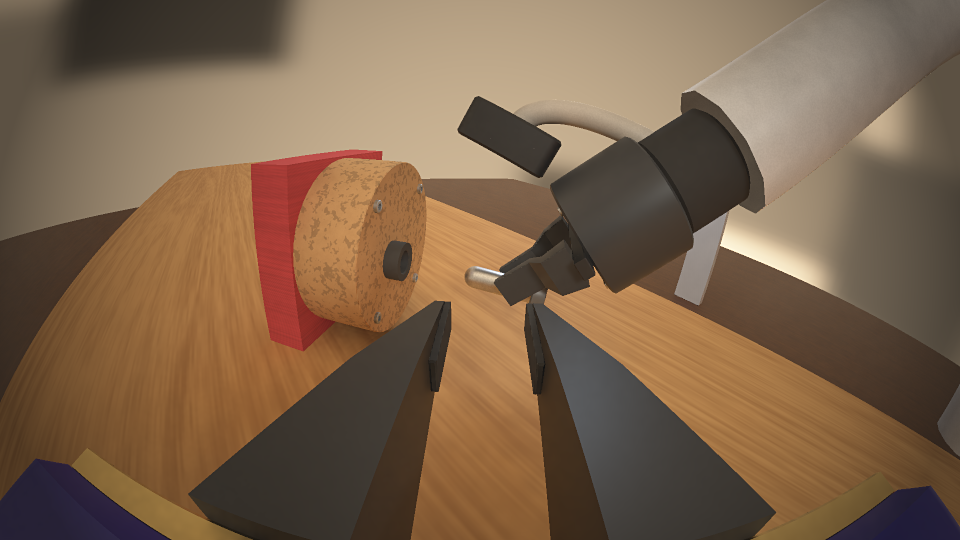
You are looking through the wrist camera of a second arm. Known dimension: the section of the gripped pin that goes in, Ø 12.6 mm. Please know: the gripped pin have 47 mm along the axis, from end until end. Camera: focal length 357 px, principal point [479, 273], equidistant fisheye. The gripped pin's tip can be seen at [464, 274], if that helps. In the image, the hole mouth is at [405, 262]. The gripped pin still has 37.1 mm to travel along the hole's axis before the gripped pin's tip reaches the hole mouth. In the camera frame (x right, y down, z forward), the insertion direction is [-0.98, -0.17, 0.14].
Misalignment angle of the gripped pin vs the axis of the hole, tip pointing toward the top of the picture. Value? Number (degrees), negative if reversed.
5.1

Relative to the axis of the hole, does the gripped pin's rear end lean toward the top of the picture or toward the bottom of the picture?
down

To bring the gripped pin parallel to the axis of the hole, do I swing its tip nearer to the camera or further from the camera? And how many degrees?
1.9 degrees further
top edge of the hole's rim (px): [407, 250]
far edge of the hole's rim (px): [408, 262]
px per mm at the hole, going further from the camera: 0.6
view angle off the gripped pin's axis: 81.6 degrees
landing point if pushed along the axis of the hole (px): [404, 263]
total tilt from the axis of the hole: 5.4 degrees
